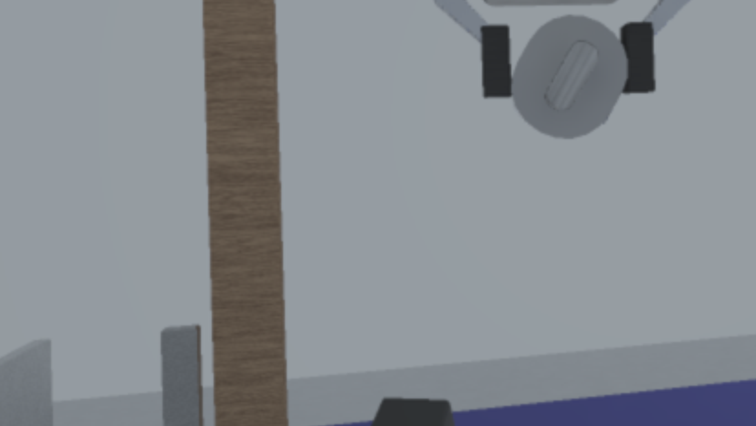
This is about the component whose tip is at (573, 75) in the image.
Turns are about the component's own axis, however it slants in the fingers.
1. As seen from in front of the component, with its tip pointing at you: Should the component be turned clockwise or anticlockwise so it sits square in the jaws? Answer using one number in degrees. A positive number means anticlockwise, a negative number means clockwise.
31

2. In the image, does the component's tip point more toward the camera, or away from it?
toward

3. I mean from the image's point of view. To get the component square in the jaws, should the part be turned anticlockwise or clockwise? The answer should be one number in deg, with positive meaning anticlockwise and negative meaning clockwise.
31

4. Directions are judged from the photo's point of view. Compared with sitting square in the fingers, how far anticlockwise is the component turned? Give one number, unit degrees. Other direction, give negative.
-31

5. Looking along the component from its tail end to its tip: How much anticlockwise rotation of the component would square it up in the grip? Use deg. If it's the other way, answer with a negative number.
-31
